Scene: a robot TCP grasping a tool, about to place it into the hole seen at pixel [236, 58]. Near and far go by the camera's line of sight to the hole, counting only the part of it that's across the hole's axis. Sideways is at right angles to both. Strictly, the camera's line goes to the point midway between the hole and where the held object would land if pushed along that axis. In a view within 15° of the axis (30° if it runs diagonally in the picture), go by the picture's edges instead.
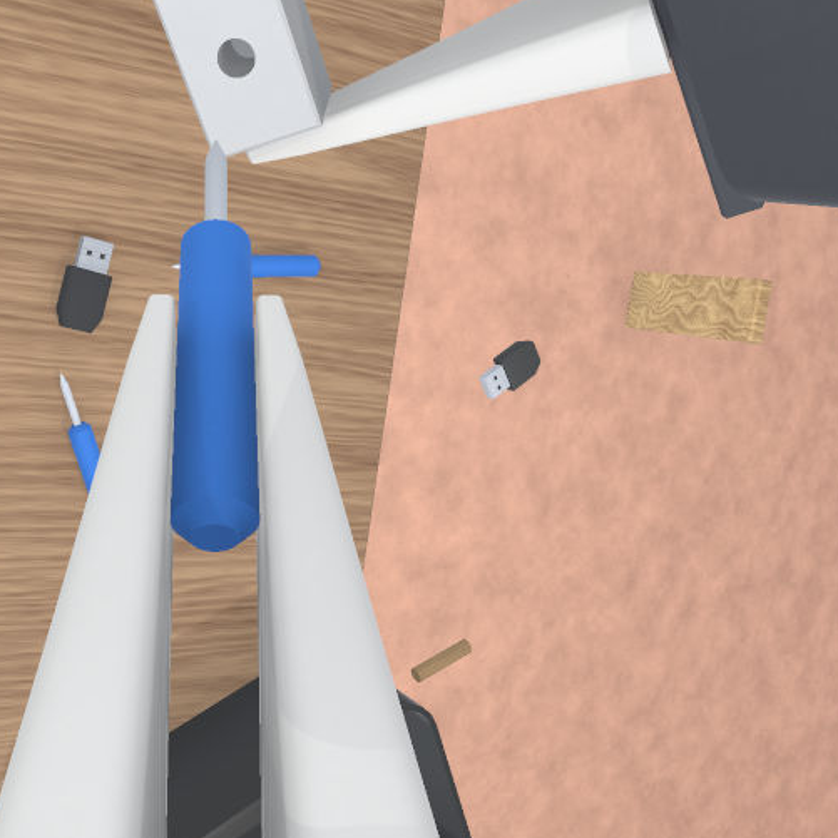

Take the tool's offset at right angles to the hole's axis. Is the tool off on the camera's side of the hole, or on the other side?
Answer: the other side
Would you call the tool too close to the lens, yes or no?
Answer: No
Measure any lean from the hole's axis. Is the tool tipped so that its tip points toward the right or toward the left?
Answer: Its tip points toward the left.
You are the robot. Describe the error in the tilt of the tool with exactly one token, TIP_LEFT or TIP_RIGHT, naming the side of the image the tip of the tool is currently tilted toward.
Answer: TIP_LEFT
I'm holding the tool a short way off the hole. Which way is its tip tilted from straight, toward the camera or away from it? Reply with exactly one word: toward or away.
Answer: toward
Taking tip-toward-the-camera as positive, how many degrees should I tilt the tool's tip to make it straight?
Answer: -12.1 degrees
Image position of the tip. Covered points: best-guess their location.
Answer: (216, 141)
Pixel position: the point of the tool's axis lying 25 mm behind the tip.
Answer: (215, 257)
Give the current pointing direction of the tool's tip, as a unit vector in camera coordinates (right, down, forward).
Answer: [-0.02, -0.75, 0.66]
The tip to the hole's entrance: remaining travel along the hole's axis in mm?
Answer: Unclear from nearly end-on: probably 8 to 26 mm. A side view would settle it.
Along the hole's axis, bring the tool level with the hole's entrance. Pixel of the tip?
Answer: (234, 107)
